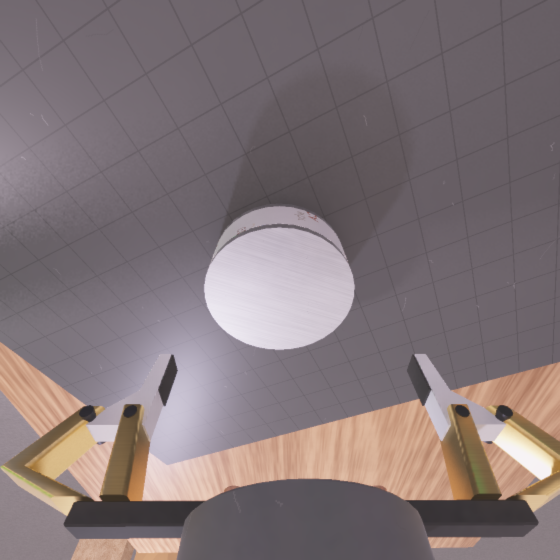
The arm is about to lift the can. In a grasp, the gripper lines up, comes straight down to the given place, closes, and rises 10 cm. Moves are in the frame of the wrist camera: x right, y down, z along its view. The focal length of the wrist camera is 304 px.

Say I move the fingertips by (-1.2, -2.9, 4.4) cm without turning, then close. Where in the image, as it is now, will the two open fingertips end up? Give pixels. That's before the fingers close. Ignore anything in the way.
(181, 292) and (357, 292)

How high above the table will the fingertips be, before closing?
3.0 cm

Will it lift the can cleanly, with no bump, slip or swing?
Yes.

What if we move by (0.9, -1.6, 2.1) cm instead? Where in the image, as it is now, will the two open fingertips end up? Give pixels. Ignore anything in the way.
(206, 319) and (408, 319)

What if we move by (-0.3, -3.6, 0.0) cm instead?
(170, 281) and (403, 282)

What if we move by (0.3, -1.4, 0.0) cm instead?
(181, 330) and (415, 330)

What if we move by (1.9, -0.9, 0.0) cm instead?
(220, 342) and (452, 342)

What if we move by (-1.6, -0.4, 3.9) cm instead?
(172, 335) and (352, 335)

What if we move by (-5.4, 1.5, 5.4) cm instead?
(118, 363) and (284, 363)

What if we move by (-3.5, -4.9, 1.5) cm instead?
(114, 253) and (324, 253)
